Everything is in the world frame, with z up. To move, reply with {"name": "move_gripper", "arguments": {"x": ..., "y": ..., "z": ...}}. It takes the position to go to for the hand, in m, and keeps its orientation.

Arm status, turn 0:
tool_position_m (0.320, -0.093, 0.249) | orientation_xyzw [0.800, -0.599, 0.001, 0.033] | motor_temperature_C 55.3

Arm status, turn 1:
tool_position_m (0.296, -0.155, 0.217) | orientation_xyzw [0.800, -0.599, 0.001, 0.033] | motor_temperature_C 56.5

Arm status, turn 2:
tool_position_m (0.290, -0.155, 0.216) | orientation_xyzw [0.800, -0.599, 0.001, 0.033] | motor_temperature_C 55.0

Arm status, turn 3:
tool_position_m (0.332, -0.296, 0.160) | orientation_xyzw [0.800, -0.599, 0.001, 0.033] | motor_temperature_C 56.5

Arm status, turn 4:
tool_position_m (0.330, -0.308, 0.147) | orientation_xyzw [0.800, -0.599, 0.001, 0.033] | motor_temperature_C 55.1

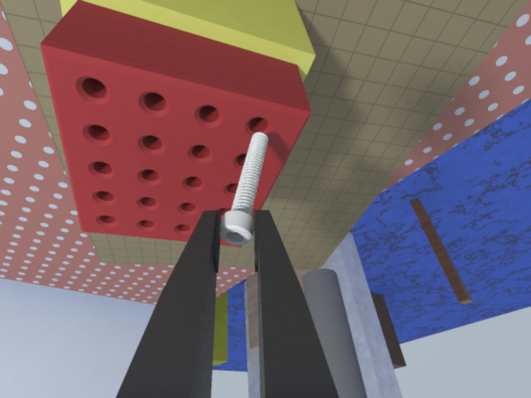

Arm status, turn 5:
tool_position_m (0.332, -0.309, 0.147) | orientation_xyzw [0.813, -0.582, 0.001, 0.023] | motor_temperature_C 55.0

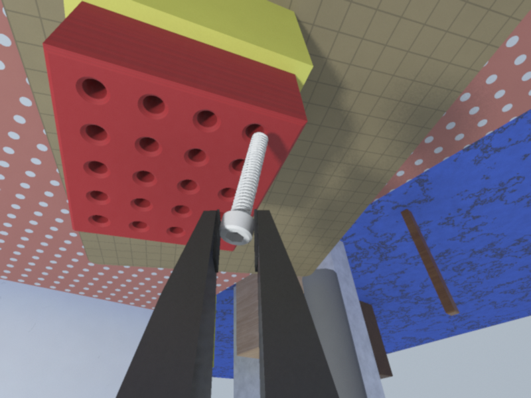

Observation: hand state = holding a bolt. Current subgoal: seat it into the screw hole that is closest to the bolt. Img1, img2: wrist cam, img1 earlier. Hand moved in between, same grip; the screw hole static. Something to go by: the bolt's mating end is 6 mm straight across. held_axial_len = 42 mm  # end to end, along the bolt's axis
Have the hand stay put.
{"name": "move_gripper", "arguments": {"x": 0.332, "y": -0.309, "z": 0.147}}

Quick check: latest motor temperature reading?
55.0 C

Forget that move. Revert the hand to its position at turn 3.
{"name": "move_gripper", "arguments": {"x": 0.332, "y": -0.296, "z": 0.160}}
